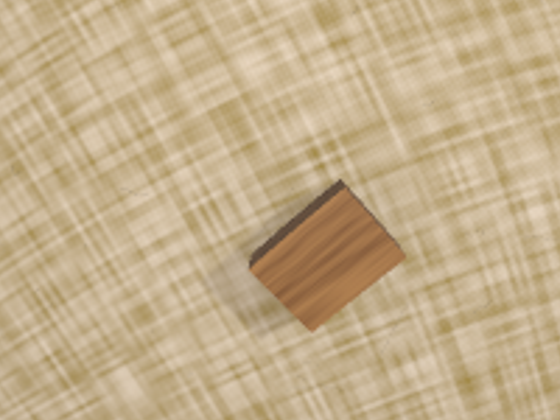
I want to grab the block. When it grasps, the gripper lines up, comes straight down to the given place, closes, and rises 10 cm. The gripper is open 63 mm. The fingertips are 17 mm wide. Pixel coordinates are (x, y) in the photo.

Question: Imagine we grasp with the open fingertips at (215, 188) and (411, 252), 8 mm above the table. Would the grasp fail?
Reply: No
